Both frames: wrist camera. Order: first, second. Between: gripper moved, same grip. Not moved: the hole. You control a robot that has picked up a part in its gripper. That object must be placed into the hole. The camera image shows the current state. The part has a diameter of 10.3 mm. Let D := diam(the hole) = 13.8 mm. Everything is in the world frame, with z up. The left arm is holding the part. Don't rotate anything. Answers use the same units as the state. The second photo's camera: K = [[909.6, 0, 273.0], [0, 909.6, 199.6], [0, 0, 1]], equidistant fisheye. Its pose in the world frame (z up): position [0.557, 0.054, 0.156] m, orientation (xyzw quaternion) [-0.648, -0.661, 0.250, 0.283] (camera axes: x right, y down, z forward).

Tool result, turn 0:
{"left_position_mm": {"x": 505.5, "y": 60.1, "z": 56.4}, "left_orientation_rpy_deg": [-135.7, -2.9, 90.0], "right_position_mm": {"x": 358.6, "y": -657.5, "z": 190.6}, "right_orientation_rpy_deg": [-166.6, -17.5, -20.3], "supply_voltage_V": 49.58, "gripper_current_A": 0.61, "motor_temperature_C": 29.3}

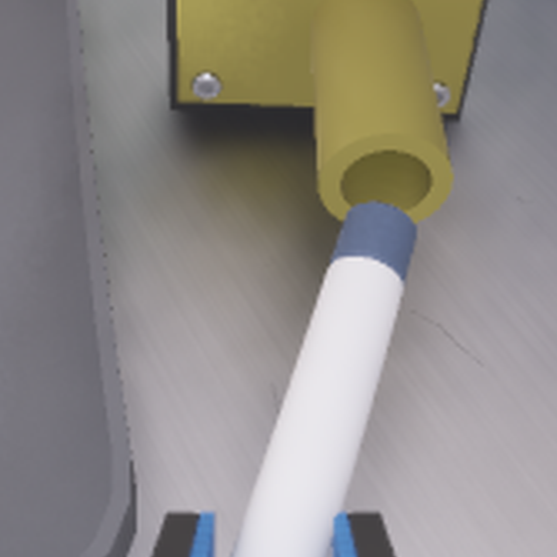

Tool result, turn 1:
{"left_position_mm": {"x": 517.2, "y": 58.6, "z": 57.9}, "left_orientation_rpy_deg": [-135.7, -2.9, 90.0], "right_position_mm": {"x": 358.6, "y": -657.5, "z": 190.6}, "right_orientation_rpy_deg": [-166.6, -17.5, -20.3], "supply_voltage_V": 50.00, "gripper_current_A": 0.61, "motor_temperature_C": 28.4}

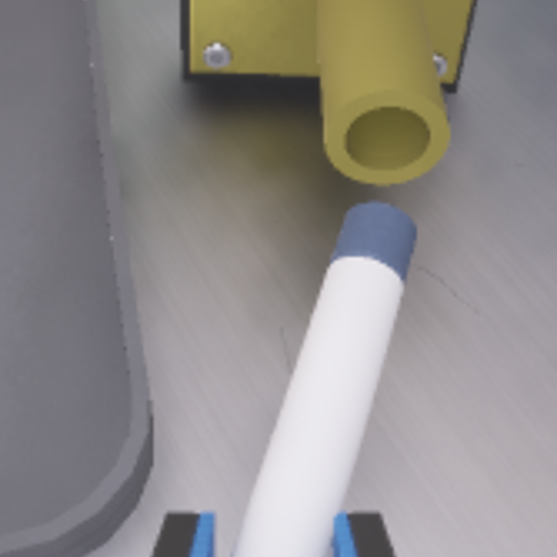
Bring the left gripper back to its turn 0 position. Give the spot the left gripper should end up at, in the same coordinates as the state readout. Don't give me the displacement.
{"x": 505.5, "y": 60.1, "z": 56.4}
